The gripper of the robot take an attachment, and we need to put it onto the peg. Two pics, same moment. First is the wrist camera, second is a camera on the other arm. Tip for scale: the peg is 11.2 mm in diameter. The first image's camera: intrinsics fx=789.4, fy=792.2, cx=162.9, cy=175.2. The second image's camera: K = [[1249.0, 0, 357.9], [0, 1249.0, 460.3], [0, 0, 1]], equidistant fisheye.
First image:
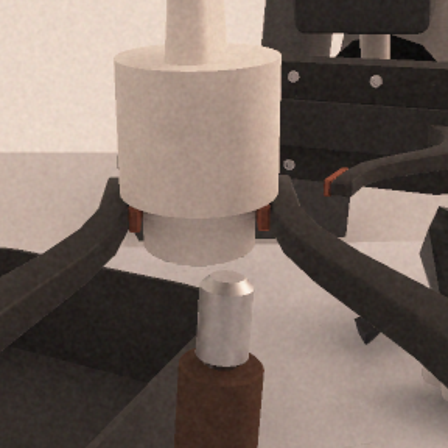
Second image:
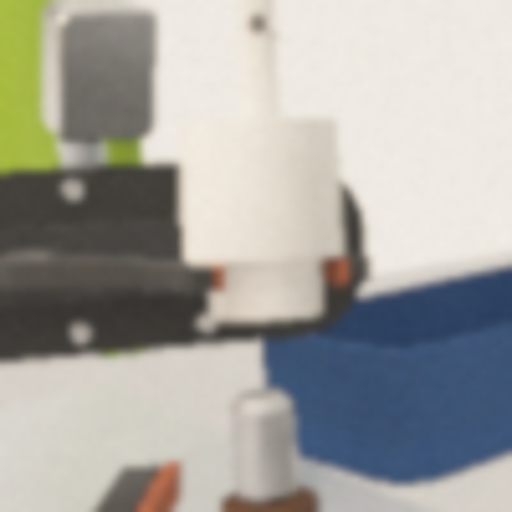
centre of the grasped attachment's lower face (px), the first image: (199, 243)
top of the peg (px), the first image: (227, 276)
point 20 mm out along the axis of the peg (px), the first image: (234, 181)
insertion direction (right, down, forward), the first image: [-0.05, 0.97, 0.23]
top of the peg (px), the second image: (259, 394)
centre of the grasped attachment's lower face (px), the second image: (266, 315)
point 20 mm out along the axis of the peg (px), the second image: (249, 280)
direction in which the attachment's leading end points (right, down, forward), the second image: [0.03, 0.98, 0.21]
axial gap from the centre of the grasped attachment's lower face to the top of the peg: 10.9 mm
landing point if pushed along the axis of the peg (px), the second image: (271, 373)
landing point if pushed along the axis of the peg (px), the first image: (195, 298)
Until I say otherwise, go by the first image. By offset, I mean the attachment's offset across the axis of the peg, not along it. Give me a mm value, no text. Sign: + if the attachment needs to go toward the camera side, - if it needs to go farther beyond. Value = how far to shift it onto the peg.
-13.0
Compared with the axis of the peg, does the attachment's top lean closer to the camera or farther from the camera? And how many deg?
closer, 5°
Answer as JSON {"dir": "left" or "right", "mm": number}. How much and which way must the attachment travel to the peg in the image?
{"dir": "right", "mm": 5.9}
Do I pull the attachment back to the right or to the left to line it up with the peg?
right
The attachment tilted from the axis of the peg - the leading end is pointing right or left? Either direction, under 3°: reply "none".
right
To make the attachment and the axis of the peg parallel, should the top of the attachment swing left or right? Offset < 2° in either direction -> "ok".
right
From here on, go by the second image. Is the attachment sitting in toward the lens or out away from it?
out
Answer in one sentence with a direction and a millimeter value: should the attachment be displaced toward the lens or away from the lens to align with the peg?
It should be displaced 14.0 mm toward the lens.
